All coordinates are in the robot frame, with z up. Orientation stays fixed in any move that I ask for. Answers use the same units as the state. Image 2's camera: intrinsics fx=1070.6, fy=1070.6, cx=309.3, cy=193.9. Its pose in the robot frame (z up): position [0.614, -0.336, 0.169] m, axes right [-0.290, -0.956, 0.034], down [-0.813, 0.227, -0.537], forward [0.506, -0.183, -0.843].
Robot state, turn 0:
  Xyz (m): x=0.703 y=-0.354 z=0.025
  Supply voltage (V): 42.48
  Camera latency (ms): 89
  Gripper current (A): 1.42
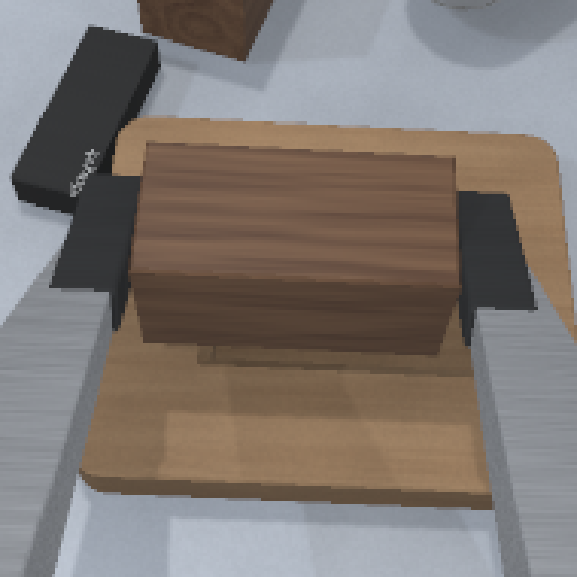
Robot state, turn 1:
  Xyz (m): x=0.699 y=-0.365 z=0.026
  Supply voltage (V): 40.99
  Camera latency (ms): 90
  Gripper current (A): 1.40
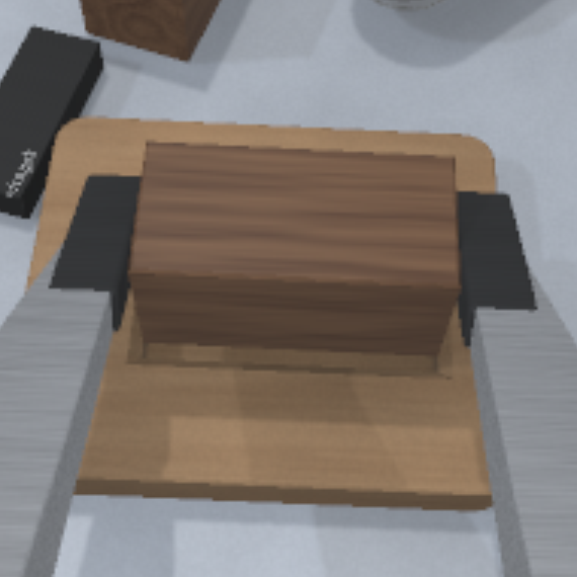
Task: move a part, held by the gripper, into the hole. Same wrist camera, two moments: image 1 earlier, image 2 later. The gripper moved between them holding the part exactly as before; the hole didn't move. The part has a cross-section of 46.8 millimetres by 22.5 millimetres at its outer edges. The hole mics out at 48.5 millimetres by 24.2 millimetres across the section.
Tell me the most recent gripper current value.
1.40 A
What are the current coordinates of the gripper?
x=0.699 y=-0.365 z=0.026
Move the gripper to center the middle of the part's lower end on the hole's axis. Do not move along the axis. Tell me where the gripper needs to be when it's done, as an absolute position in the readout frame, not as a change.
x=0.700 y=-0.365 z=0.026
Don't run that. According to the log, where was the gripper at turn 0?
x=0.703 y=-0.354 z=0.025
